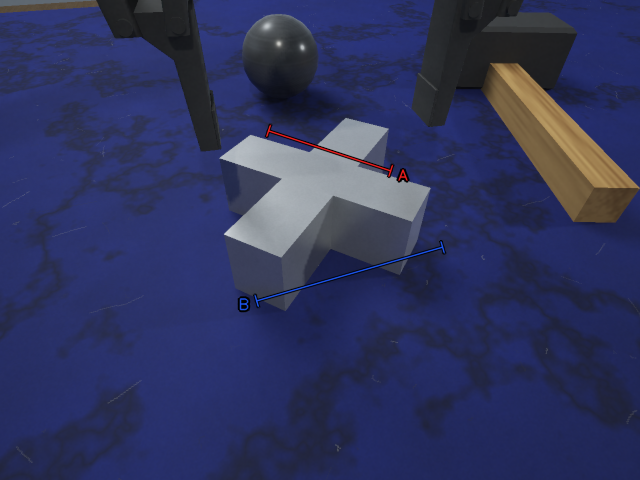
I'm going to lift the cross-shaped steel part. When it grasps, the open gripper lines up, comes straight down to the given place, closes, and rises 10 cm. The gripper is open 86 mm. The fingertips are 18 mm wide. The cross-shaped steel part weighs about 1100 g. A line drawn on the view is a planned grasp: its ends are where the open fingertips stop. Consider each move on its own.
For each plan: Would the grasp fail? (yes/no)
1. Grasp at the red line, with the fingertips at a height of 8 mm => yes
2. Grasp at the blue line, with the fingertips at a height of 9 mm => yes
